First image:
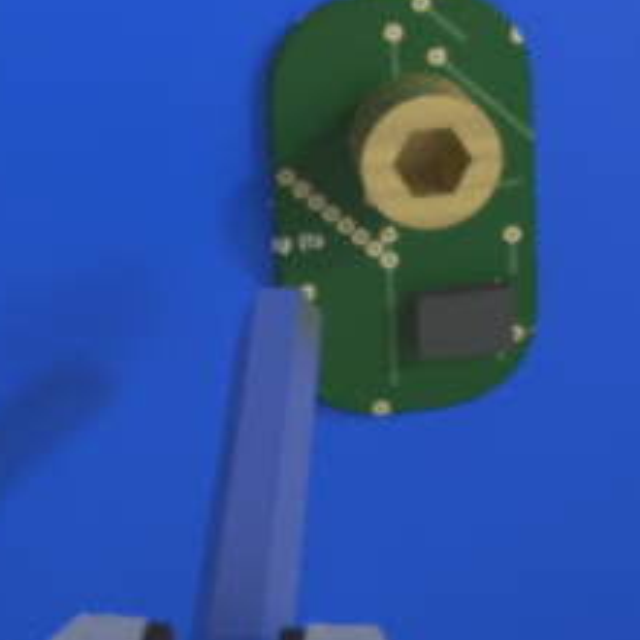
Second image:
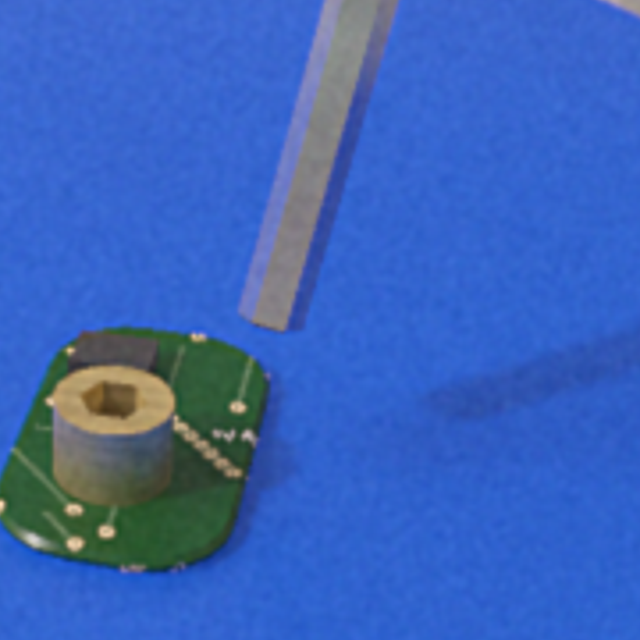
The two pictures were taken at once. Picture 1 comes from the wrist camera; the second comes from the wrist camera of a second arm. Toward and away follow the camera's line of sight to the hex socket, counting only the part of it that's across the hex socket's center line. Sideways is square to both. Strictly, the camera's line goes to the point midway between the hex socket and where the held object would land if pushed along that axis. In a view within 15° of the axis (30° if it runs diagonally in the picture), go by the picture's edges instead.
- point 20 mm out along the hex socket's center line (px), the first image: (471, 222)
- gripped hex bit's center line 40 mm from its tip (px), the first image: (241, 633)
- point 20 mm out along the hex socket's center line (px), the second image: (116, 255)
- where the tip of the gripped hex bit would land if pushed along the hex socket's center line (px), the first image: (277, 290)
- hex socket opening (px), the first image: (432, 162)
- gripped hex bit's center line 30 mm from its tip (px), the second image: (338, 83)
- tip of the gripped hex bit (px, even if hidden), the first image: (281, 309)
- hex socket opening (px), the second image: (113, 399)
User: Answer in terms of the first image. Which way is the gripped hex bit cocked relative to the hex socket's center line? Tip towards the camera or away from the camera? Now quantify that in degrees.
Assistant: towards, 17°
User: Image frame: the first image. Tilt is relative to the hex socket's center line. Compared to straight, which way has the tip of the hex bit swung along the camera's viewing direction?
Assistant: Toward the camera
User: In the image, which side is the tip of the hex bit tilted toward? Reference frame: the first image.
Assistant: Right
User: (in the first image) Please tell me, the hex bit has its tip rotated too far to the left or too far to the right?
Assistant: Too far to the right.
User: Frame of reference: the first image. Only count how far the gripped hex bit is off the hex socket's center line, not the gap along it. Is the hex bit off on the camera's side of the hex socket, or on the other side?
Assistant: the other side
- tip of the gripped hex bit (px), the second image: (269, 324)
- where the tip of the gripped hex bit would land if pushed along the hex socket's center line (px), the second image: (266, 362)
